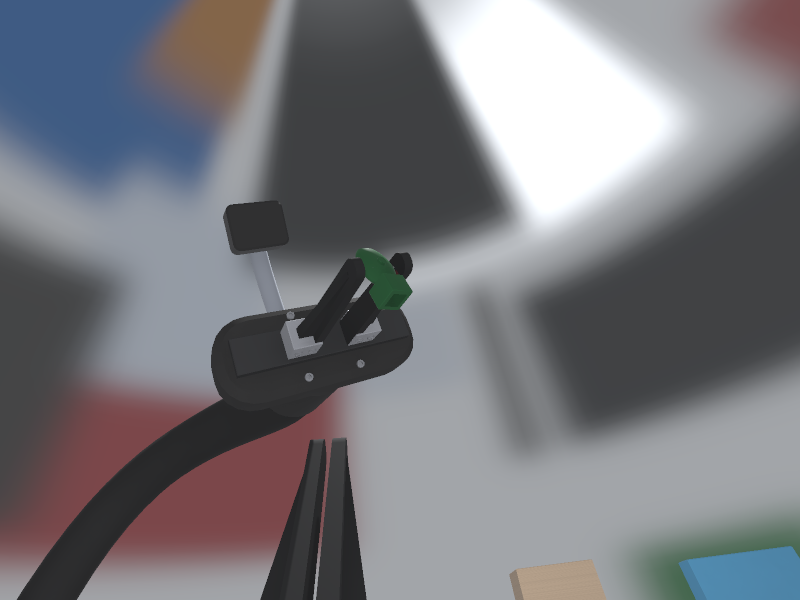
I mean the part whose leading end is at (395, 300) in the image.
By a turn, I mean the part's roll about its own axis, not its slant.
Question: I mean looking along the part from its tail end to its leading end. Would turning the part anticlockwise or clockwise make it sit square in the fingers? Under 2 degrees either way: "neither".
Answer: clockwise
